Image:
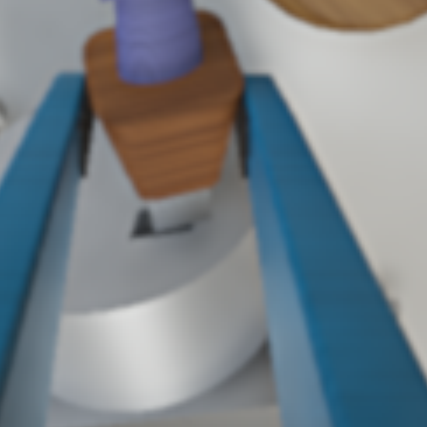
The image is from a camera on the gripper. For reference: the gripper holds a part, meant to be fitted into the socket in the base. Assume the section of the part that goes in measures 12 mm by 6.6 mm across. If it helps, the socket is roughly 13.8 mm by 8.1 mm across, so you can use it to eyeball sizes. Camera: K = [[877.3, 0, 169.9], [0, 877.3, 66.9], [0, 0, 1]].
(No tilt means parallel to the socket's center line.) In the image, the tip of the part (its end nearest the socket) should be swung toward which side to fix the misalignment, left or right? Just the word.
right

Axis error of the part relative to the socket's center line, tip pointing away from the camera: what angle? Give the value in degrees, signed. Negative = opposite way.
15.9

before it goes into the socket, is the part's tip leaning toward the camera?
no

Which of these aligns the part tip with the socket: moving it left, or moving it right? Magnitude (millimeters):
Left, 3.7 mm

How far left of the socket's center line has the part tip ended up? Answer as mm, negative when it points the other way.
-3.7

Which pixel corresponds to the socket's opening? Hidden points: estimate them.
(162, 220)

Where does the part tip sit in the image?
(179, 212)

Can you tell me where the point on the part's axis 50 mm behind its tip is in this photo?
(161, 66)

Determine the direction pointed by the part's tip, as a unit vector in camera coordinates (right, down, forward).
[0.07, 0.61, 0.79]

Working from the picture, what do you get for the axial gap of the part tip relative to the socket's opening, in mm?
1.5 mm

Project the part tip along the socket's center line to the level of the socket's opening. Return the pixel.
(180, 217)

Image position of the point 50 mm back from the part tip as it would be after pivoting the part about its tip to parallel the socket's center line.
(126, 17)
